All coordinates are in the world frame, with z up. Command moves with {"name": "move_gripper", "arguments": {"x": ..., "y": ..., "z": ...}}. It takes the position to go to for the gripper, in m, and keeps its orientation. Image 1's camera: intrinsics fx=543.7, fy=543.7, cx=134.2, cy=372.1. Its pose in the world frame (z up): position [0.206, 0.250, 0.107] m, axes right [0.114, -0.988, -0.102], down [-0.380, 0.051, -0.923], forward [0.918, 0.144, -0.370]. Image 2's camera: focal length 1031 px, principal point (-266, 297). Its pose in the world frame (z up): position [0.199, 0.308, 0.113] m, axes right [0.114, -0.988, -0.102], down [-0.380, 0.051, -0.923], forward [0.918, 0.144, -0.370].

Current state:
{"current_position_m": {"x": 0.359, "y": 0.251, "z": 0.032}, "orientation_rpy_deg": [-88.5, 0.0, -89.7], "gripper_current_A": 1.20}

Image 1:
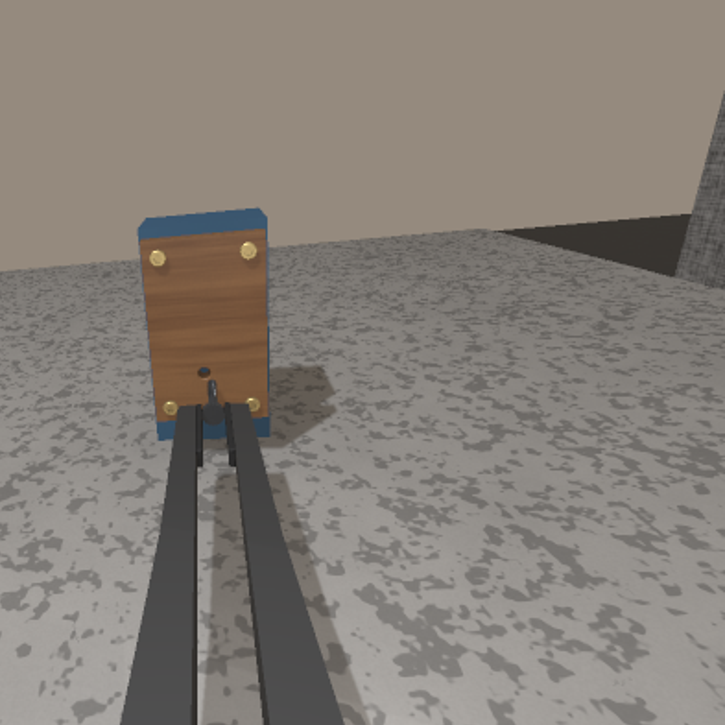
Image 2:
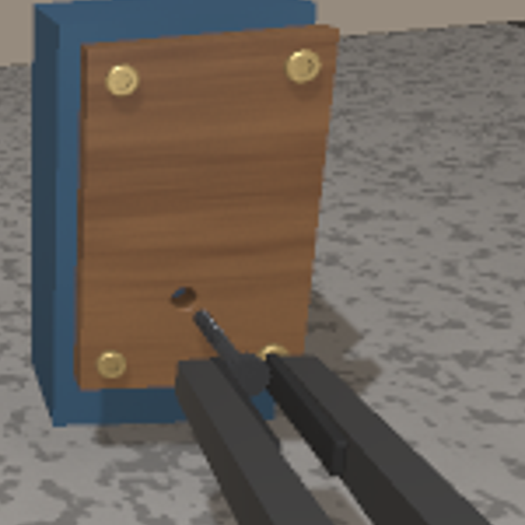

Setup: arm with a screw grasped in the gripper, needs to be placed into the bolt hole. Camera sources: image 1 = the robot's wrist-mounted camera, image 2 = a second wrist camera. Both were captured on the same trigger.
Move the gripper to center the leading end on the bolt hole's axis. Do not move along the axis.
{"name": "move_gripper", "arguments": {"x": 0.359, "y": 0.253, "z": 0.035}}

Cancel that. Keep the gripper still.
{"name": "move_gripper", "arguments": {"x": 0.359, "y": 0.251, "z": 0.032}}
